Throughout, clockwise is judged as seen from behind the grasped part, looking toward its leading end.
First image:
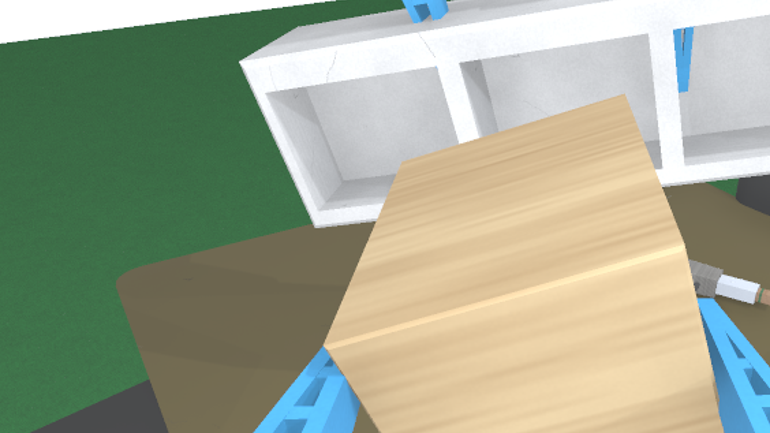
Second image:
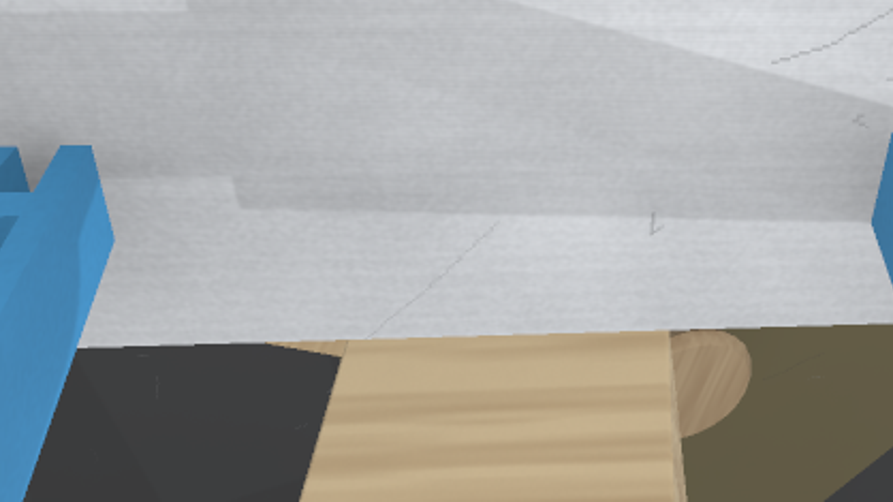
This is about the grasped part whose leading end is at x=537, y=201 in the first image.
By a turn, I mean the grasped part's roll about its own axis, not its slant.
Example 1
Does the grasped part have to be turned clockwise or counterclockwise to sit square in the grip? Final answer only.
Clockwise
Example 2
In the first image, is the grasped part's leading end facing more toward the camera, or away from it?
Away
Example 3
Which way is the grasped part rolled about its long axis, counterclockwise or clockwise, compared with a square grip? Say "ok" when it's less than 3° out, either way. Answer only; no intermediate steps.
Counterclockwise
